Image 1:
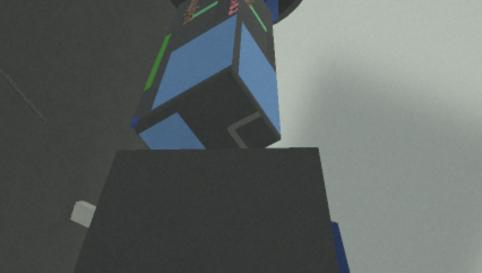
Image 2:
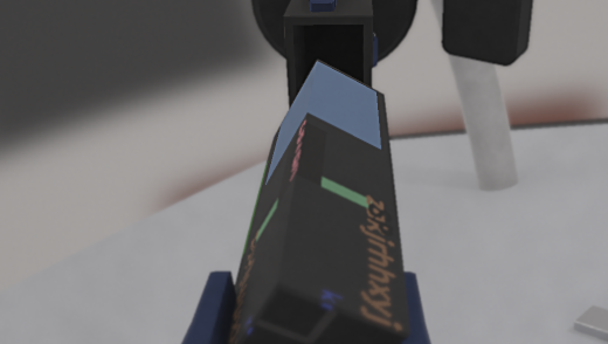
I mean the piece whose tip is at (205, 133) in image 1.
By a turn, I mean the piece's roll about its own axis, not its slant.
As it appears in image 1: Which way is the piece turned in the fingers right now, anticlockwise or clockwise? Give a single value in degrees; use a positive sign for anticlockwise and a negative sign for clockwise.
30
